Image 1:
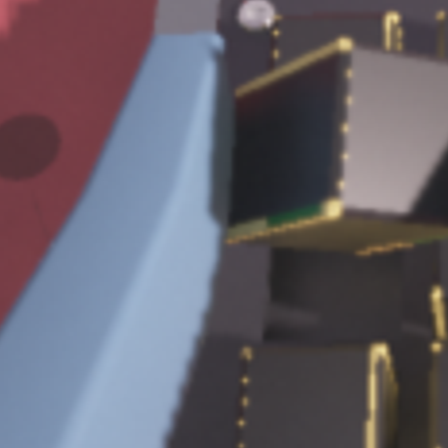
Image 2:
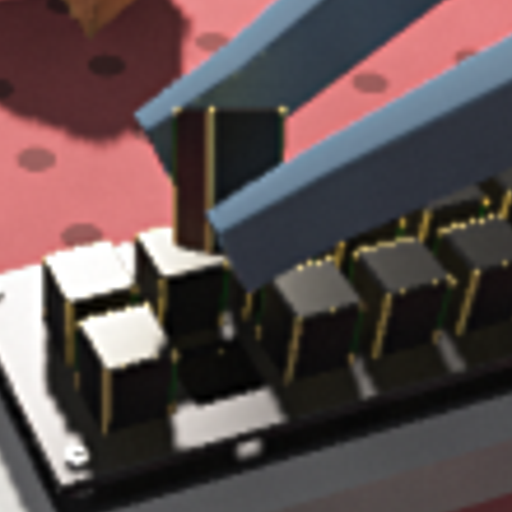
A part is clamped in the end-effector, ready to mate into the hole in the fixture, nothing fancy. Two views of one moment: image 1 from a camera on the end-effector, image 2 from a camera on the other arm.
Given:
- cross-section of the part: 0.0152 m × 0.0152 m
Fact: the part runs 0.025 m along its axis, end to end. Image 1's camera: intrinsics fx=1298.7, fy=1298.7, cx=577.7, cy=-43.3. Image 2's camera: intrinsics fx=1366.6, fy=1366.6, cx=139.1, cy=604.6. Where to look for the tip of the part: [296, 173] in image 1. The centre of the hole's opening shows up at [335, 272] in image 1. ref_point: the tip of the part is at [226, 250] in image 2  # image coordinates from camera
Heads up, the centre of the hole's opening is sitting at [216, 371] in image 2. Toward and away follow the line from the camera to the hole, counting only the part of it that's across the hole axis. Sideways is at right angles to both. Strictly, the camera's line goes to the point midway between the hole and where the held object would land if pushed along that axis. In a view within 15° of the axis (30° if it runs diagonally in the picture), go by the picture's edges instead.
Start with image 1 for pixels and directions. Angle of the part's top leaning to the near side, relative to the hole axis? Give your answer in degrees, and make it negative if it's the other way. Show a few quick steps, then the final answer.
Leading end at [296, 173]
20 mm back along its center line: [388, 144]
If it were straight, that would be at [267, 93]
The difference has a component of 74.5 px to the near side
At about 10.13 px/mm, that's 74.5 / 10.13 = 7.4 mm
Its top leans asin(7.4 / 20) = 22° that way, so its leading end points to the far side
Answer: 22

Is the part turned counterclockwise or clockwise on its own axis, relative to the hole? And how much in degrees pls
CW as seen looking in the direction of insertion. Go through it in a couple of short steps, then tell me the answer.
Across its leading end, its midline runs from [291, 240] to [302, 108]
Matched to the hole, that would run from [290, 240] to [303, 108]
So it's rolled about 1° counterclockwise
Answer: counterclockwise, 1°

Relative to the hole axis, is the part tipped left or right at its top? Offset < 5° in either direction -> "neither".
right
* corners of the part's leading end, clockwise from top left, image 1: [240, 99], [361, 117], [352, 246], [226, 235]
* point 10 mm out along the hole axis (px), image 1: [326, 247]
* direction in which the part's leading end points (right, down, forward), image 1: [-0.58, 0.26, 0.77]
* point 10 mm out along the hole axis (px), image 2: [220, 335]
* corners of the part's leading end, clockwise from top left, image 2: [178, 249], [242, 245], [276, 251], [210, 255]
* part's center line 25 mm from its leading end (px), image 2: [228, 108]
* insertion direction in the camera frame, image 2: [-0.03, 0.59, 0.81]
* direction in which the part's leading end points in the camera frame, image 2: [0.01, 0.94, 0.34]
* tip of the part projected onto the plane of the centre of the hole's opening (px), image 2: [214, 374]
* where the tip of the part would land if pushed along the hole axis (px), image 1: [330, 266]

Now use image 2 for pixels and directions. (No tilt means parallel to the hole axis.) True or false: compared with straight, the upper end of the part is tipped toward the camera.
False

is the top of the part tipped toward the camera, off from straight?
no
